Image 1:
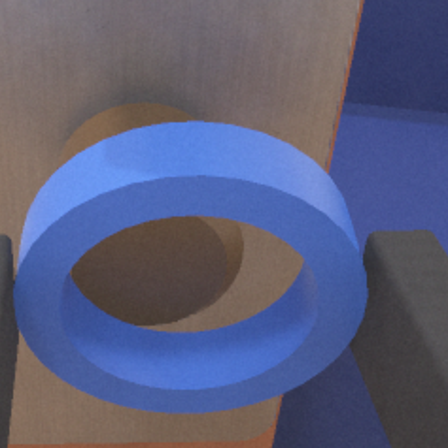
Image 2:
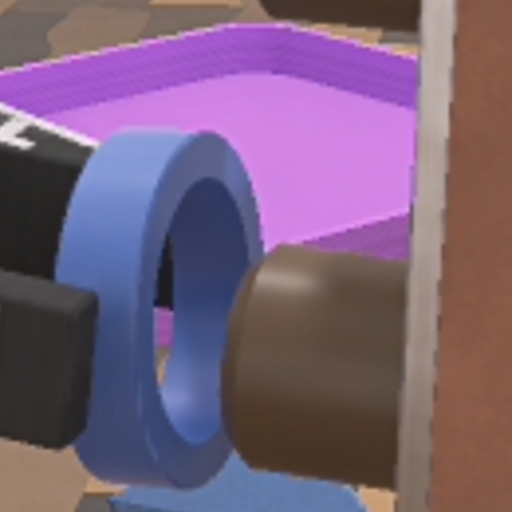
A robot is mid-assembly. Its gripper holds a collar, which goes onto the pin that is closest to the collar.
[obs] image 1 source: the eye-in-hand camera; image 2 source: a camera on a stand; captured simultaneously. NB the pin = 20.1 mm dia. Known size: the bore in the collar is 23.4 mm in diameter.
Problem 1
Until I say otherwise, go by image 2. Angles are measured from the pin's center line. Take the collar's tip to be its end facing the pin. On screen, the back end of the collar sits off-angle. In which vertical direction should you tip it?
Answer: Up
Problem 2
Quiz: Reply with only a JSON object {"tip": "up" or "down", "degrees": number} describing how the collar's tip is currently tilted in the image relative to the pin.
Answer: {"tip": "up", "degrees": 4}
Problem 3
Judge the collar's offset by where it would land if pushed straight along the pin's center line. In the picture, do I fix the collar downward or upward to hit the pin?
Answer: Fix it downward in the picture.
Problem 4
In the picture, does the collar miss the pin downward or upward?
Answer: It misses upward in the picture.
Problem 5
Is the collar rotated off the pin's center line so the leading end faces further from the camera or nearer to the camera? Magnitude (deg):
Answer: Nearer, 5°
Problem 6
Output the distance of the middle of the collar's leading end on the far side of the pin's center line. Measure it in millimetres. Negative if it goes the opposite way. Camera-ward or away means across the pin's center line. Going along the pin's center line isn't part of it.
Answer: -4.4
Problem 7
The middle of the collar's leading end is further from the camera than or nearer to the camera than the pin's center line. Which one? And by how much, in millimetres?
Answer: Nearer, 4.4 mm
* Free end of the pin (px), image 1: [149, 269]
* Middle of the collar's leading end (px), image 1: [184, 254]
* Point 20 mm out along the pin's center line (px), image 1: [164, 419]
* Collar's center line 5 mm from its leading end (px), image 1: [186, 291]
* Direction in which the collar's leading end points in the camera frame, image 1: [0.03, -0.69, 0.72]
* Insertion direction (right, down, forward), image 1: [-0.02, -0.62, 0.79]
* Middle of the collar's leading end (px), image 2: [203, 309]
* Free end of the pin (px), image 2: [247, 352]
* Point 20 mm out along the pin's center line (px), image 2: [36, 321]
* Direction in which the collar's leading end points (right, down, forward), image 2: [0.90, 0.03, -0.44]
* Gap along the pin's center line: 3.2 mm
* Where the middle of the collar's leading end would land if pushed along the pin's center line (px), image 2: [239, 314]
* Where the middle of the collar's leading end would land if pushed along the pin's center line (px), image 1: [181, 234]
